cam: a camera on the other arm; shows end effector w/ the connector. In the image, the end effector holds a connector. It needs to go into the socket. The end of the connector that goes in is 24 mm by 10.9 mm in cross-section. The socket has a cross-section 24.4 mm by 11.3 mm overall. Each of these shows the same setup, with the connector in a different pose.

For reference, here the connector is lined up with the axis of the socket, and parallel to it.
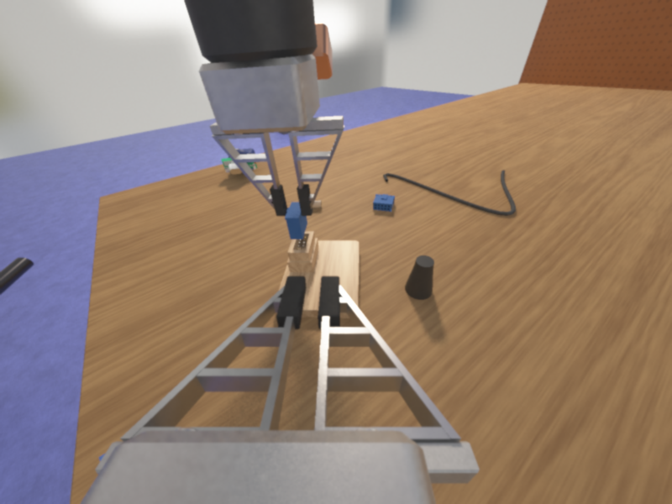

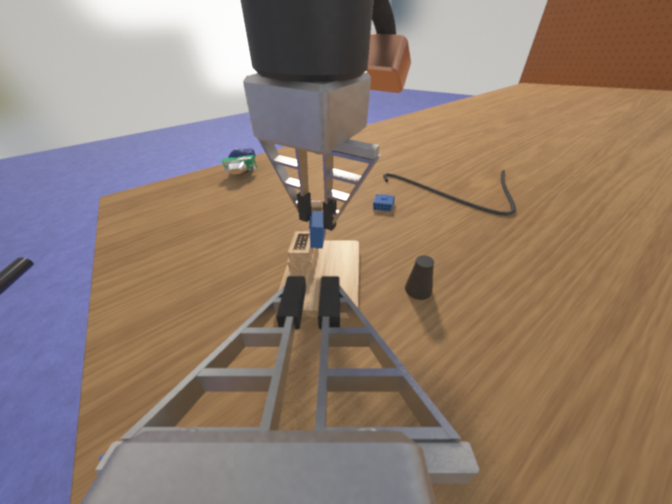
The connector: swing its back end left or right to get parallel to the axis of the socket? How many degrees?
6 degrees left
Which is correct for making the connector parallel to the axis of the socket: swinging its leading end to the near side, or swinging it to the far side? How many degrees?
1 degree to the far side
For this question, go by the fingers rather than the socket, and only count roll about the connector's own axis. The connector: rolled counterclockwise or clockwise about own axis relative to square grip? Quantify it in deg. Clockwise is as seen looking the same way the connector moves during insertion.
24 degrees counterclockwise
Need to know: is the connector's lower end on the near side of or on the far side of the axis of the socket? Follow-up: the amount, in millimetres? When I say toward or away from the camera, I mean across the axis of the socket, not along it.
7.9 mm to the near side
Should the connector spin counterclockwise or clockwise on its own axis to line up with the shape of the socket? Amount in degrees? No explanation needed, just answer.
1 degree clockwise
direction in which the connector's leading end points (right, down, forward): [-0.04, 0.78, 0.62]

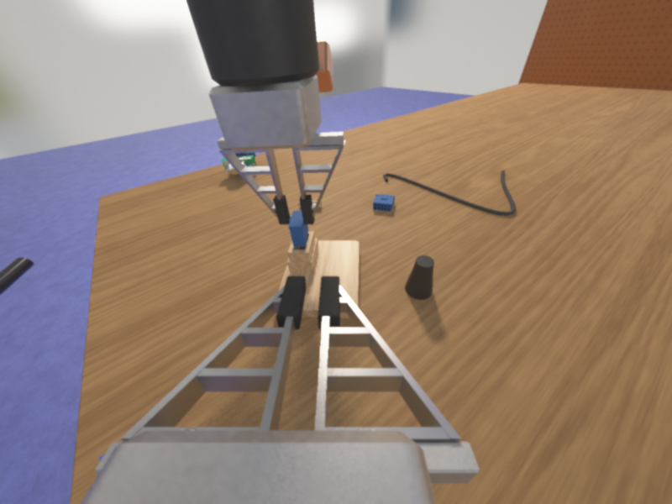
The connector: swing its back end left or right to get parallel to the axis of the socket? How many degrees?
0 degrees
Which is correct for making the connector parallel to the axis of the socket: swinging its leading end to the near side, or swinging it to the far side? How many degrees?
0 degrees
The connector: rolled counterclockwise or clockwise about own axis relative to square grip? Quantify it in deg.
3 degrees counterclockwise
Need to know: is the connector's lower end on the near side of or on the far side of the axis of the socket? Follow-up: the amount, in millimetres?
2.2 mm to the far side
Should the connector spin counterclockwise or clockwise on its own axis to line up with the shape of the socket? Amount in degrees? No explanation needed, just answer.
3 degrees clockwise
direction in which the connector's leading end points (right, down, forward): [0.06, 0.76, 0.65]

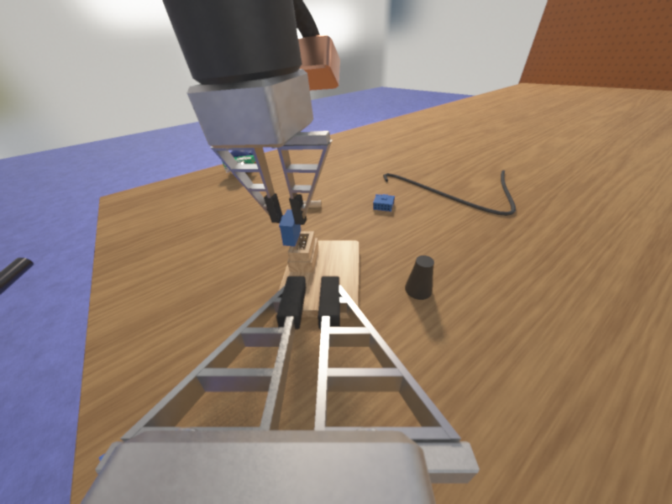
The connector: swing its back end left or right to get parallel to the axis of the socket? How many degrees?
4 degrees left
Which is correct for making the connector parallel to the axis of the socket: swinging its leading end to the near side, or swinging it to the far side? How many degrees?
1 degree to the near side
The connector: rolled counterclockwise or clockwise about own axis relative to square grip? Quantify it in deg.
8 degrees counterclockwise
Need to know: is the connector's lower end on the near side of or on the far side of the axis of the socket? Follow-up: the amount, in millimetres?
3.1 mm to the far side
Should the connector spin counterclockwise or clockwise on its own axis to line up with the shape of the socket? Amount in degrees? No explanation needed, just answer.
2 degrees counterclockwise
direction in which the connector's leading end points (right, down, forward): [-0.01, 0.76, 0.65]

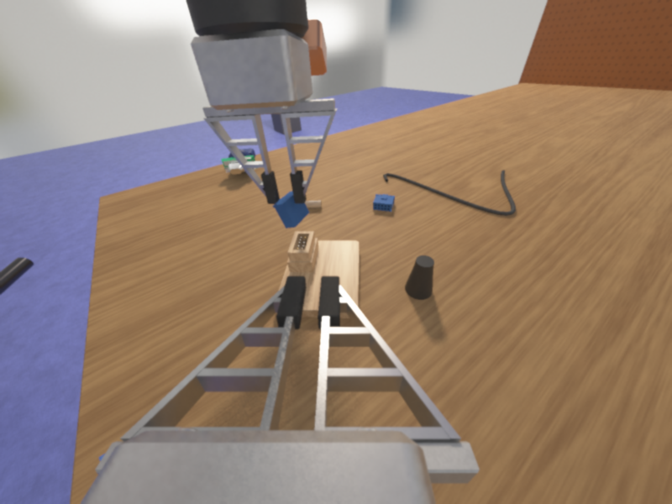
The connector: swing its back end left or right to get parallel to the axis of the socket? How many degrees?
15 degrees right
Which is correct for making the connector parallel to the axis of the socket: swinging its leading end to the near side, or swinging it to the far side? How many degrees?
12 degrees to the far side
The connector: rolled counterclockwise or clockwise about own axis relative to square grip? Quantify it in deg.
21 degrees clockwise
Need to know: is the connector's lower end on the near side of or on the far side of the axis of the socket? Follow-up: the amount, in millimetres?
2.3 mm to the far side
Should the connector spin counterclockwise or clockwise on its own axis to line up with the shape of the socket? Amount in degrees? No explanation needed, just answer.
20 degrees counterclockwise
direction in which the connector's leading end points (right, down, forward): [0.35, 0.79, 0.50]

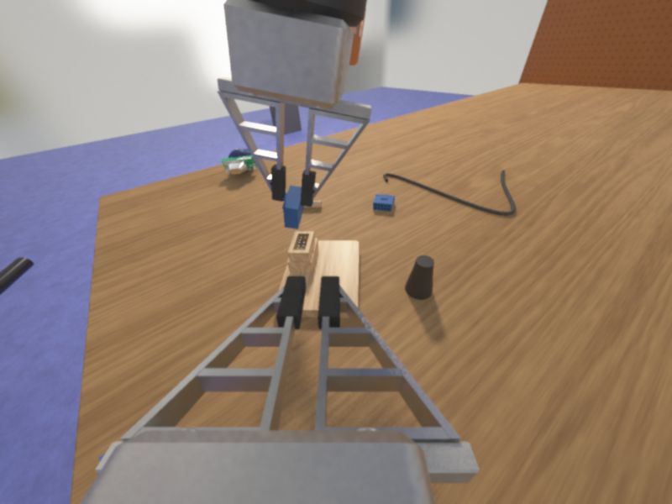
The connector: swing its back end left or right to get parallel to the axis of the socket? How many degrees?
7 degrees left
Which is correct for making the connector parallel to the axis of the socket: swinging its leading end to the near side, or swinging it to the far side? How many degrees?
14 degrees to the near side
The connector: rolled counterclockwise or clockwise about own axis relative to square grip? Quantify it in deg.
1 degree counterclockwise
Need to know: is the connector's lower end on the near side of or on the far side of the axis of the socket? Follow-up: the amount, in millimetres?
6.6 mm to the near side
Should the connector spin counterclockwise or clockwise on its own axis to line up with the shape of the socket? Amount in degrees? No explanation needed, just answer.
1 degree counterclockwise
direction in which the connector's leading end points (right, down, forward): [-0.11, 0.60, 0.79]

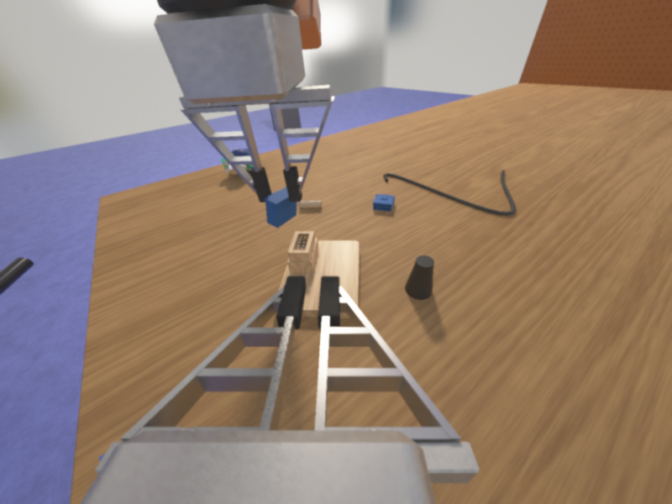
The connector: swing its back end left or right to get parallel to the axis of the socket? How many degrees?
10 degrees left
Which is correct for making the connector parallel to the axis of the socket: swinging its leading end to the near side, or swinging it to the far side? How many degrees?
3 degrees to the near side
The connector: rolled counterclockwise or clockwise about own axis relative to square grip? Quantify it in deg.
25 degrees clockwise
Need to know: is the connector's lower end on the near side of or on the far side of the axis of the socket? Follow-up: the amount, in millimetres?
5.0 mm to the near side
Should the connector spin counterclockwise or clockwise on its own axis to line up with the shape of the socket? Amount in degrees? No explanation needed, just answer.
25 degrees counterclockwise
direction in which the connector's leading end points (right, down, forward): [-0.13, 0.75, 0.65]

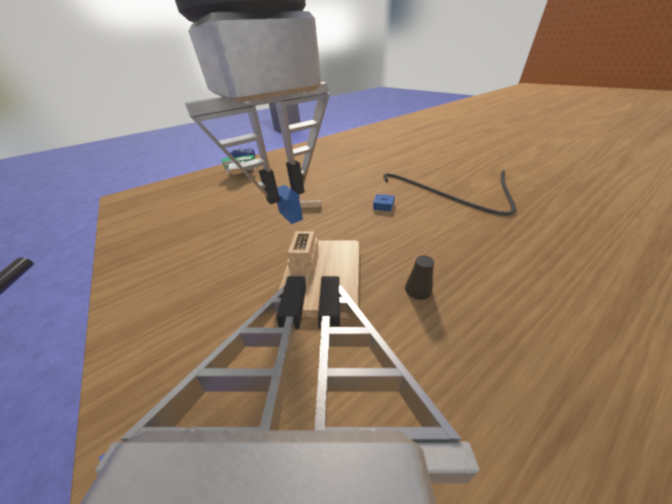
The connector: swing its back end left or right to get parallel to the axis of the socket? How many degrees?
0 degrees
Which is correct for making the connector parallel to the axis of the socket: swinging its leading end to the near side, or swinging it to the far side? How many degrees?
0 degrees
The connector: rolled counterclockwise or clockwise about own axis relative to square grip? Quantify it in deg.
1 degree counterclockwise
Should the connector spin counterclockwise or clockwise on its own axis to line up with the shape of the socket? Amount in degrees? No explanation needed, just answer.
39 degrees clockwise
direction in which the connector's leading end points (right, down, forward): [0.06, 0.76, 0.65]
